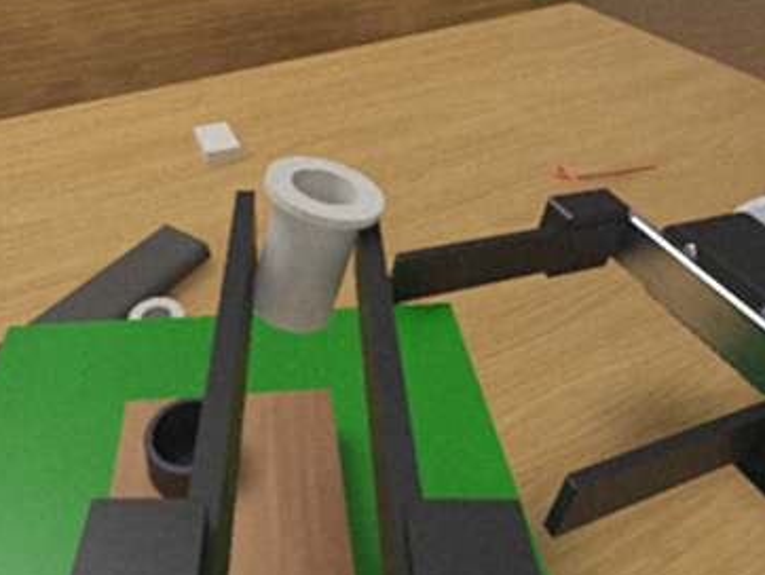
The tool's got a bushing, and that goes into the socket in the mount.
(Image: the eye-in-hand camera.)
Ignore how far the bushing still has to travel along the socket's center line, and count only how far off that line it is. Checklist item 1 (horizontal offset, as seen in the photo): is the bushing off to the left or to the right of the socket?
Right
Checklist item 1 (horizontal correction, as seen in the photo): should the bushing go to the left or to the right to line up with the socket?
Left
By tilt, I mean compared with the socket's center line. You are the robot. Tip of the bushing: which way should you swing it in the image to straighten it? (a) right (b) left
a
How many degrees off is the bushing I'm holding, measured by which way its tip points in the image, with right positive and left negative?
-15°
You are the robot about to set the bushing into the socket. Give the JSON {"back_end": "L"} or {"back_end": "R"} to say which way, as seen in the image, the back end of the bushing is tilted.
{"back_end": "R"}
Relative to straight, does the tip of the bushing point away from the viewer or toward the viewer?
toward
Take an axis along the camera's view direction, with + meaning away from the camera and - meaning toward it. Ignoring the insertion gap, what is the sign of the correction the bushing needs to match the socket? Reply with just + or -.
+
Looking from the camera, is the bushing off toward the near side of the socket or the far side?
Near side
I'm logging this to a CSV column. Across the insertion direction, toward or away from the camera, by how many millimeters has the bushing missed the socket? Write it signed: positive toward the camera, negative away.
3.5
